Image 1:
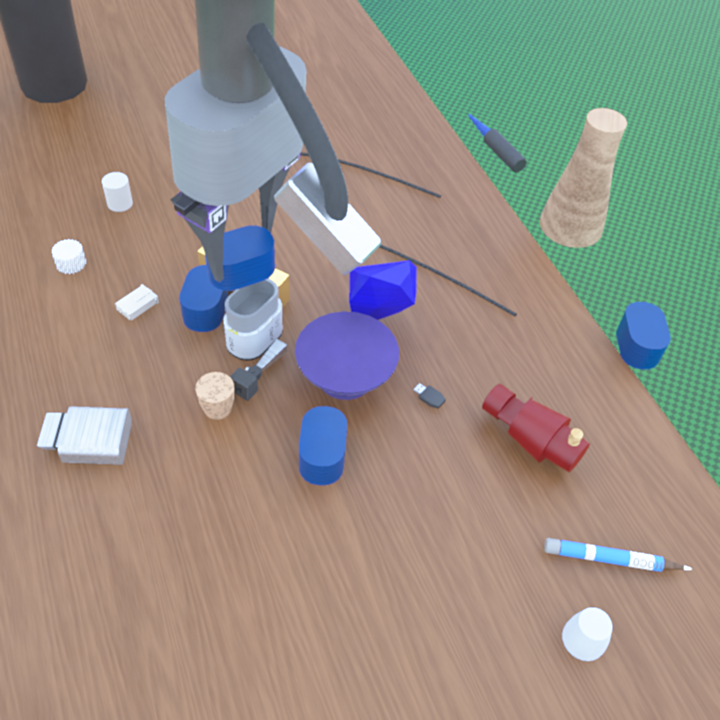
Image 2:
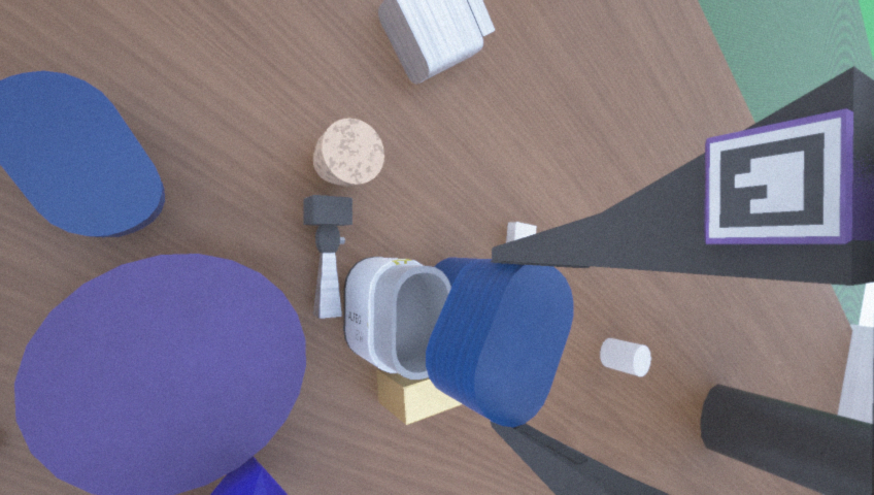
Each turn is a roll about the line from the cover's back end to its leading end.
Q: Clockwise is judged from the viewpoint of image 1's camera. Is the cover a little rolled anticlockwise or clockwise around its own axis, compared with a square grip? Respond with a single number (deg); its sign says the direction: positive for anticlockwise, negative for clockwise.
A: -28

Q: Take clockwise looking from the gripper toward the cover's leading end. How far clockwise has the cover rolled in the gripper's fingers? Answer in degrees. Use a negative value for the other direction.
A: 28
